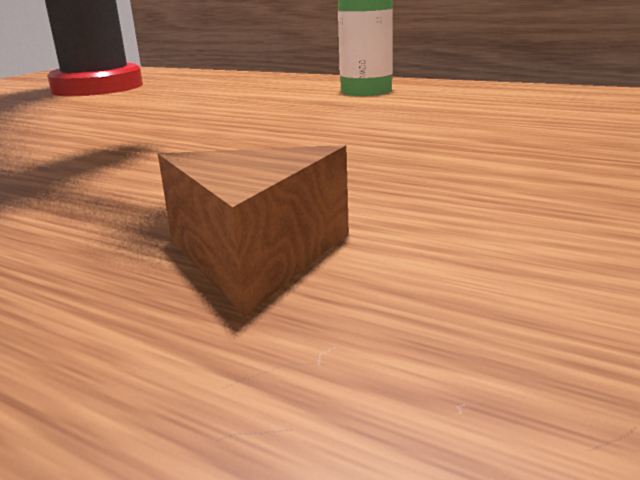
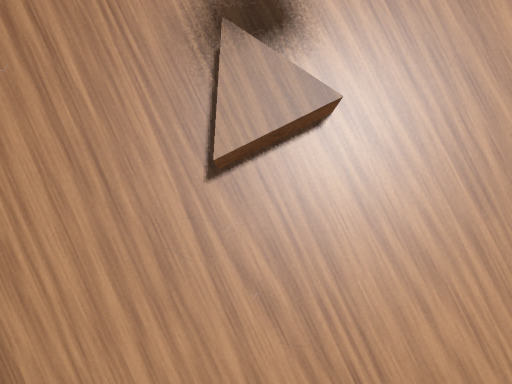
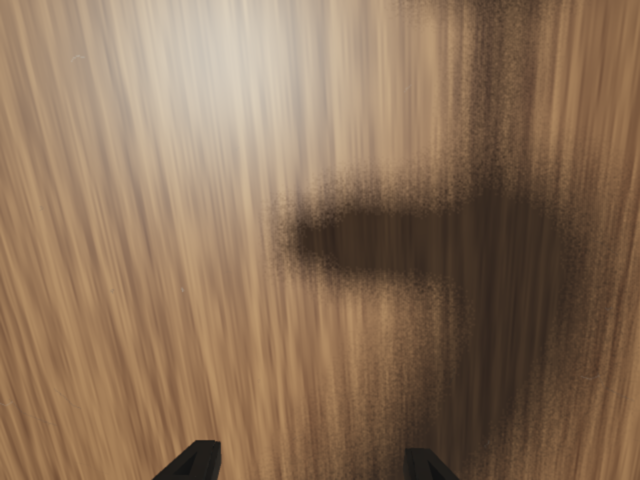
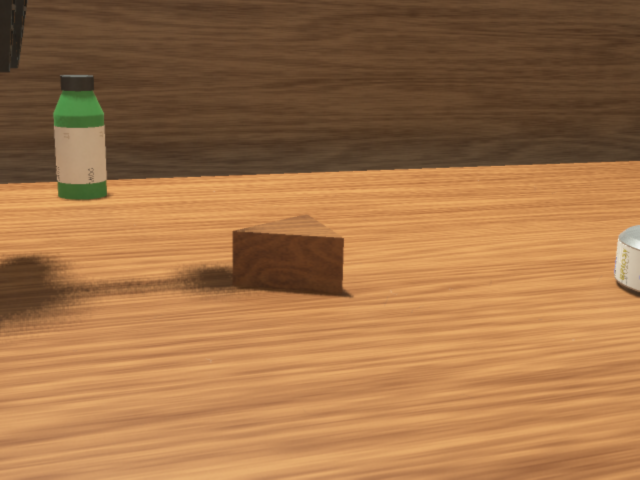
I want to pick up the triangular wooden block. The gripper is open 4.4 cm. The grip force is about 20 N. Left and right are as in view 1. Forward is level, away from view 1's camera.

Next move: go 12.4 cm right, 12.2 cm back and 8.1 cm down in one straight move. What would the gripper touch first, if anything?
Nothing
